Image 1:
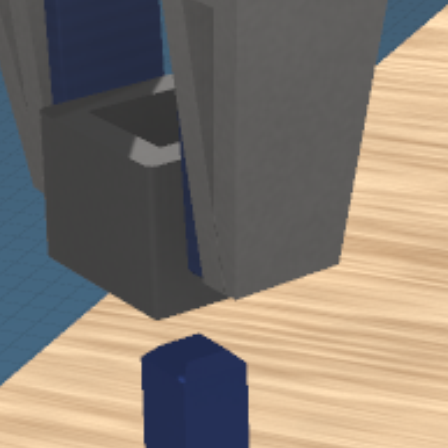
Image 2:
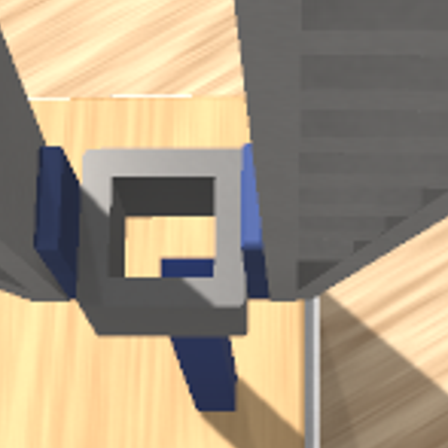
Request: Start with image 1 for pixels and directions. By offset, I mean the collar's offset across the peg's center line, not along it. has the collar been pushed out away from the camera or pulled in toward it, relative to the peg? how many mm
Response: pushed out away from the camera, 0.8 mm

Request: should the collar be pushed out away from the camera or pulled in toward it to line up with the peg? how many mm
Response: pulled in toward the camera, 0.8 mm
